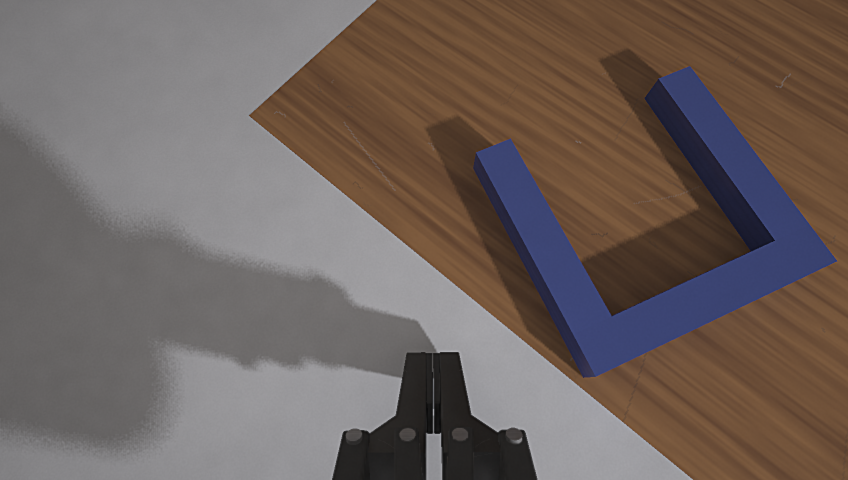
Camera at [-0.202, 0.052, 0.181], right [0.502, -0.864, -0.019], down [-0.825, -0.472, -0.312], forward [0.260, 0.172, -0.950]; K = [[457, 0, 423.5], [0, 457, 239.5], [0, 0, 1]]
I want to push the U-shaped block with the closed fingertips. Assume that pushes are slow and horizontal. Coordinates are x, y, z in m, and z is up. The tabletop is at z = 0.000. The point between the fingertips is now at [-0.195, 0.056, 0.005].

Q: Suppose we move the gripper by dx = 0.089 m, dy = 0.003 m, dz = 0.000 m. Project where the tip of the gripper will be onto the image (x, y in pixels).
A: [531, 173]

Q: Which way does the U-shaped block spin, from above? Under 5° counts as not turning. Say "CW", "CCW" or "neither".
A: CW
